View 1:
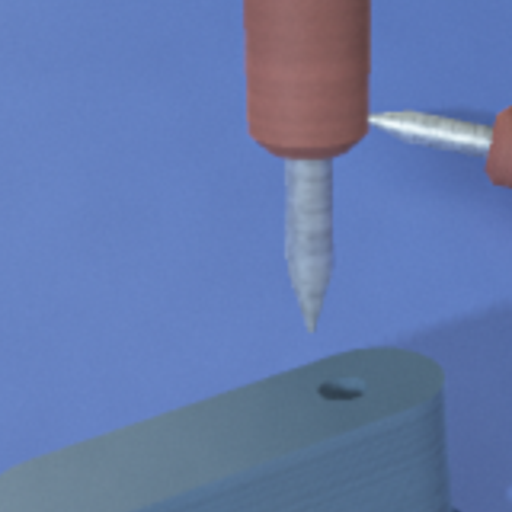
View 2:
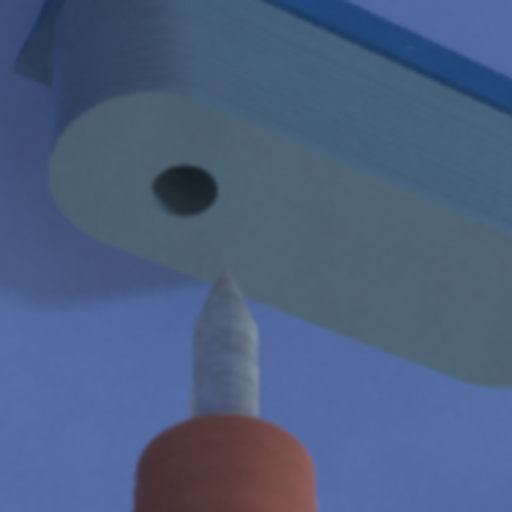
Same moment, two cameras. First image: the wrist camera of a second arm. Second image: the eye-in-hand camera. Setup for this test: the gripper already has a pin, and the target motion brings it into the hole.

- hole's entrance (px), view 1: (343, 388)
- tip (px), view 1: (311, 331)
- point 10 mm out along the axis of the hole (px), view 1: (336, 313)
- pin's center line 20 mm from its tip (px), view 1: (309, 165)
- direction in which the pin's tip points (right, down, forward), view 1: [0.02, 0.88, 0.47]
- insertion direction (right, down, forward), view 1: [0.10, 0.87, 0.48]
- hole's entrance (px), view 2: (184, 191)
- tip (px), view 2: (225, 271)
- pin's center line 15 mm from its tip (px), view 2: (225, 393)
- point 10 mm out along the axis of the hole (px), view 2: (188, 267)
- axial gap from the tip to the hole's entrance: 8.8 mm
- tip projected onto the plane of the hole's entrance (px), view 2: (219, 204)
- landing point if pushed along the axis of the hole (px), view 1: (318, 398)
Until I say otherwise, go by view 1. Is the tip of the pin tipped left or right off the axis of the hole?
left
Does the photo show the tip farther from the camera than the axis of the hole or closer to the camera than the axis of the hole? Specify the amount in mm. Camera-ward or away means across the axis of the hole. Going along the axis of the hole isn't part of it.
1.8 mm closer
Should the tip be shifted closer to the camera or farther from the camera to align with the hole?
farther
